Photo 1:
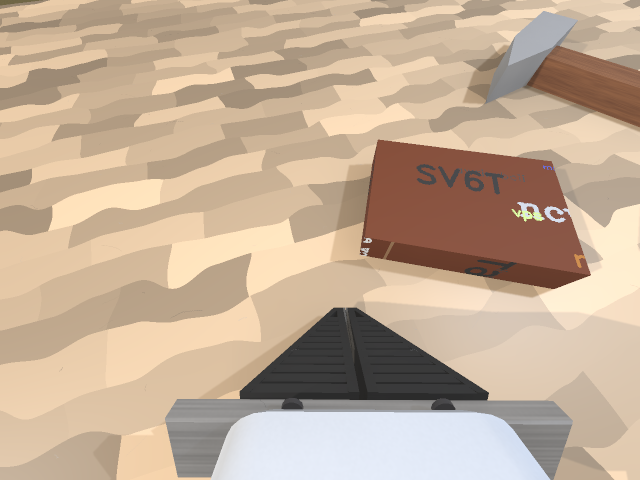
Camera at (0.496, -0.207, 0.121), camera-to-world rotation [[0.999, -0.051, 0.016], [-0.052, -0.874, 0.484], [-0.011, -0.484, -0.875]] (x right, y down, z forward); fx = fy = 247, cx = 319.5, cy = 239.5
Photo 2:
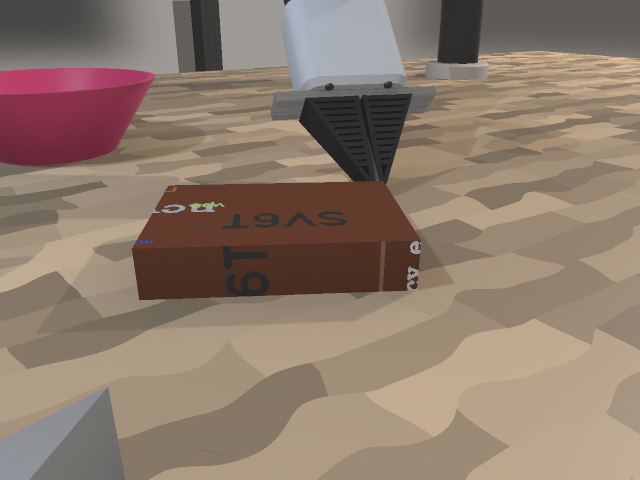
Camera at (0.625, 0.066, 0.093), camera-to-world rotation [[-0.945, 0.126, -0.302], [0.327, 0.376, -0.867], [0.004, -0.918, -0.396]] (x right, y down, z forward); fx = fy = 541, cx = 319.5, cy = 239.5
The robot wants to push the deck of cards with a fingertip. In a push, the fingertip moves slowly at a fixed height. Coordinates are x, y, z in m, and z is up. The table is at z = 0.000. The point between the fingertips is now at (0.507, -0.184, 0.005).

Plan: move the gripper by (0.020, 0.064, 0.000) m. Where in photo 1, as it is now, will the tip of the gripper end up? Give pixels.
(367, 202)

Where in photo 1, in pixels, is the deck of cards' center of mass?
(457, 207)

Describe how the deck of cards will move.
It slides, and turns clockwise by about 25° (seen from above).
